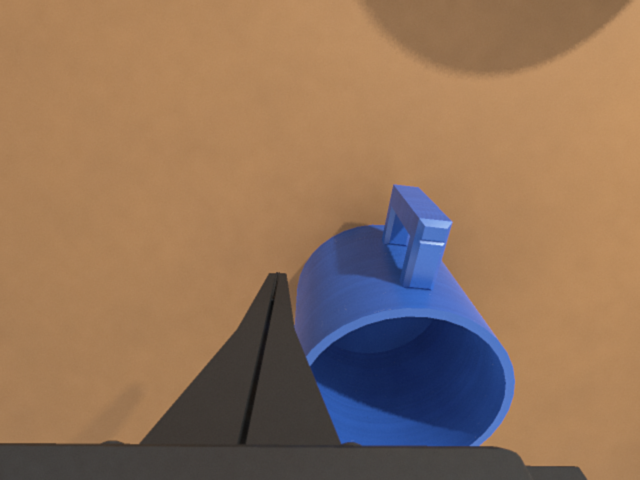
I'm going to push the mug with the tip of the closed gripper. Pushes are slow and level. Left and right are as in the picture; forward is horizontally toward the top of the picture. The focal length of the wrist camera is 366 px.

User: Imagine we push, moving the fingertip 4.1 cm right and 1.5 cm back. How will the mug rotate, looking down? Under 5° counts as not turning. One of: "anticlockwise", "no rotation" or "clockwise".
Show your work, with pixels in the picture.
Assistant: The push goes from (278, 280) to (391, 315).
In the picture, it goes mostly right.
The center of mass is at (383, 319). Projected to the push's height, it's at (400, 377).
The push's line passes above the center of mass.
Pushing right, above the center of mass, turns it clockwise.
Answer: clockwise
